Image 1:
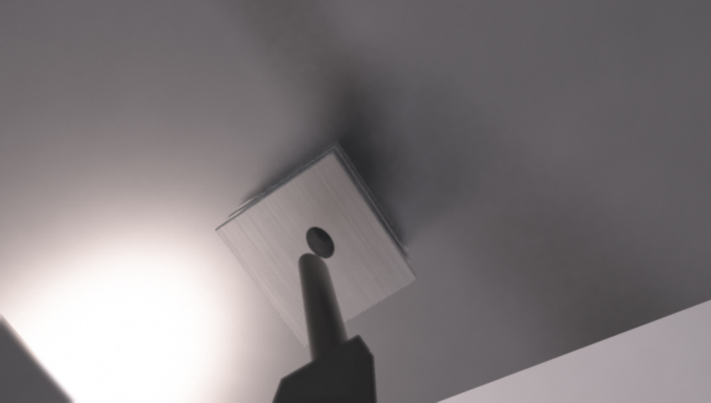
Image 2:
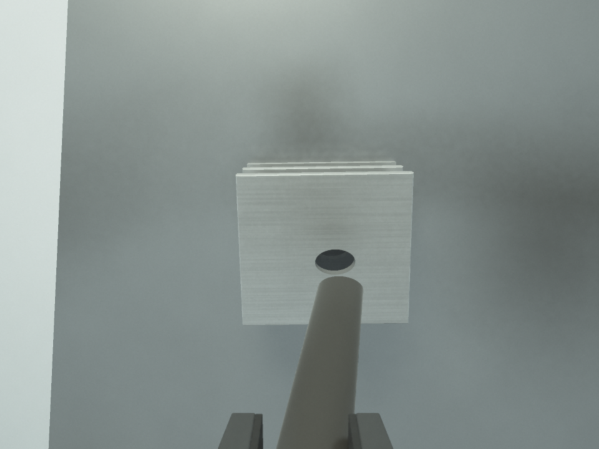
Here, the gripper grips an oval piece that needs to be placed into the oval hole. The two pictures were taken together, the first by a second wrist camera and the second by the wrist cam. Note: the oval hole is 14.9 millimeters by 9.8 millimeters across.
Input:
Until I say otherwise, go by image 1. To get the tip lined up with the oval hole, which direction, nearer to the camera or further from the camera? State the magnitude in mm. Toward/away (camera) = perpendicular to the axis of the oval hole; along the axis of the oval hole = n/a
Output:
0.0 mm
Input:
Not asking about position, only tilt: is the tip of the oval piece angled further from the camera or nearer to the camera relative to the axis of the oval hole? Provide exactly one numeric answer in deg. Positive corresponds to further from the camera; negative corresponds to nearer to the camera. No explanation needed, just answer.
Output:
-1
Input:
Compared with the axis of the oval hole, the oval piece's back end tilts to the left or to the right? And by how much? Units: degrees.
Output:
10° right
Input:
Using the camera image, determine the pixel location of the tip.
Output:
(314, 270)
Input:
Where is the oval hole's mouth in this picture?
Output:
(320, 242)
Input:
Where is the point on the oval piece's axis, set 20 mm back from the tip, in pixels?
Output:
(319, 297)
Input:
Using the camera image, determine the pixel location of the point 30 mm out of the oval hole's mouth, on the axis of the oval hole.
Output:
(313, 270)
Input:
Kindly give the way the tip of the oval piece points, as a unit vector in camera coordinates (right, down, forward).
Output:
[-0.17, -0.28, 0.94]
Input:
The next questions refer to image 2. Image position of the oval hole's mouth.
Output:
(335, 262)
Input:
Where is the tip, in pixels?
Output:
(340, 289)
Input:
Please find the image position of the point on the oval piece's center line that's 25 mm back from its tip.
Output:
(333, 331)
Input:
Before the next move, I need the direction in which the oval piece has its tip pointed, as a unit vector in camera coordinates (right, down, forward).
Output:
[0.14, -0.35, 0.93]
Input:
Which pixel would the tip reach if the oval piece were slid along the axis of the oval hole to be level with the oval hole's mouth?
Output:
(335, 262)
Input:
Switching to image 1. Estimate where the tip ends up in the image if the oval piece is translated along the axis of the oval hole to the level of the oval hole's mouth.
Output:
(320, 242)
